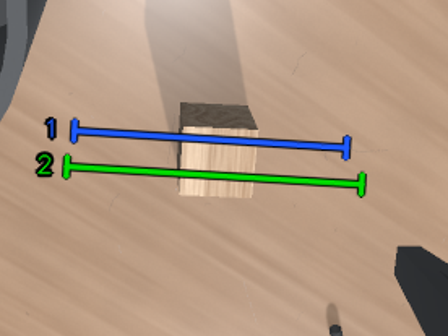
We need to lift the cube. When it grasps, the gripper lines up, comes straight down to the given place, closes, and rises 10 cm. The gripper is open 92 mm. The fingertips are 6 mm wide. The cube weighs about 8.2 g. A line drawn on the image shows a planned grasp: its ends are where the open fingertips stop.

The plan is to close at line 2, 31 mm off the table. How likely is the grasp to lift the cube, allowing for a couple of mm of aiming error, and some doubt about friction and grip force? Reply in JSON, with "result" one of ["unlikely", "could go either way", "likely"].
{"result": "unlikely"}
